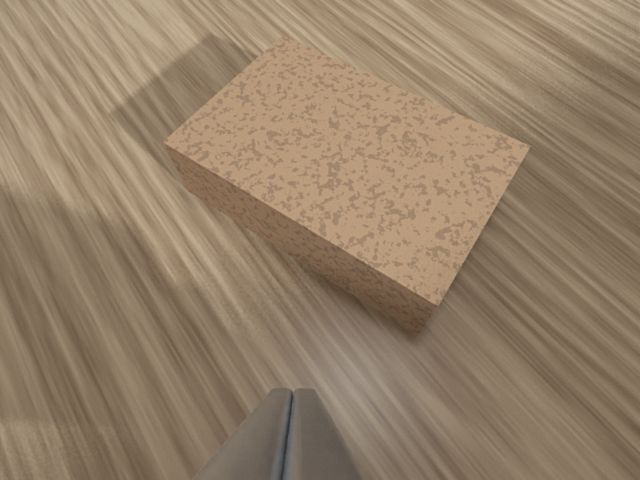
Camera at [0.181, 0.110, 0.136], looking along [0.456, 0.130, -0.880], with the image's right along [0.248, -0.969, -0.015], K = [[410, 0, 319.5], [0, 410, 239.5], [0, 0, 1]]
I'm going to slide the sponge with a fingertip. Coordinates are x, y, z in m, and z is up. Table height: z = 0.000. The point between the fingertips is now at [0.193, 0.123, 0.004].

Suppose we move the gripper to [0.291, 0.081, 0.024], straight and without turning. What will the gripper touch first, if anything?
The sponge
